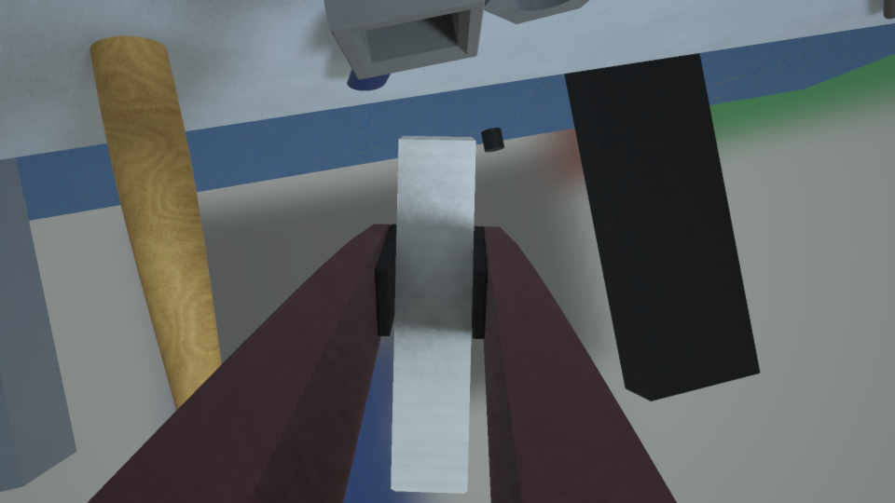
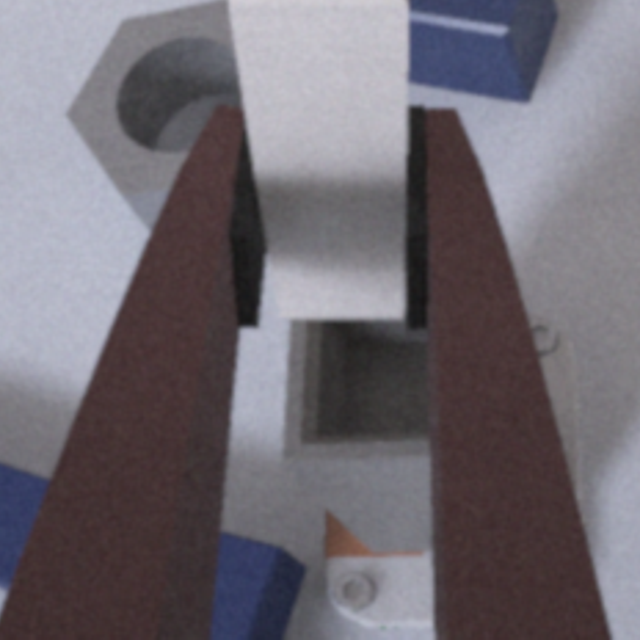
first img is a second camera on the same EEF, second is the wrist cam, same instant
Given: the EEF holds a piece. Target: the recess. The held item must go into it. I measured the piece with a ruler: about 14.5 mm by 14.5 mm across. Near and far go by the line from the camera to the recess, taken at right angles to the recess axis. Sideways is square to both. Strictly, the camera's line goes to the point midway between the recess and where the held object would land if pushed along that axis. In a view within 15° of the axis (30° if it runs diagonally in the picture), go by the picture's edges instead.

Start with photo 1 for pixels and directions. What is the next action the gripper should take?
Swing the piece's back end 13° right, pivoting on its tip. Move the piece 6.5 mm towards the camera. Then push it straight in.
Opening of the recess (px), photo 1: x=413, y=45
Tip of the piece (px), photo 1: x=438, y=143
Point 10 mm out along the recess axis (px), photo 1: x=423, y=97
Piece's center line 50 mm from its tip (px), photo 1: x=433, y=390
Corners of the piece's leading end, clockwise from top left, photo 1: x=403, y=135, x=471, y=137, x=470, y=149, x=409, y=148
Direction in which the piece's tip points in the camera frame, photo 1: [0.02, -1.00, -0.01]
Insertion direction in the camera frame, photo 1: [-0.19, -0.98, -0.01]
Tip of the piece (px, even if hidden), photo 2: x=342, y=267
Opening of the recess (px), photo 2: x=384, y=365
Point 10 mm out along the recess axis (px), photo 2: x=365, y=337
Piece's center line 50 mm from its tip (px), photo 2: x=327, y=44
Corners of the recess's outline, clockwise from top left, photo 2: x=318, y=307, x=453, y=298, x=453, y=425, x=312, y=432
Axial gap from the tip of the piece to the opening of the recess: 17.6 mm
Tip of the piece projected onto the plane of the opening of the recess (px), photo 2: x=375, y=320
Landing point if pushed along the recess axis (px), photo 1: x=421, y=56

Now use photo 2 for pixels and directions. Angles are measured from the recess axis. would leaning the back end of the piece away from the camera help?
yes

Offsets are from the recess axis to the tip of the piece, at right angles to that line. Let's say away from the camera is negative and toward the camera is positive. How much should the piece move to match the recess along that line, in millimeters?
+6.2 mm

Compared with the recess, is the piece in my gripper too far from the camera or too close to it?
It's too far from the camera.
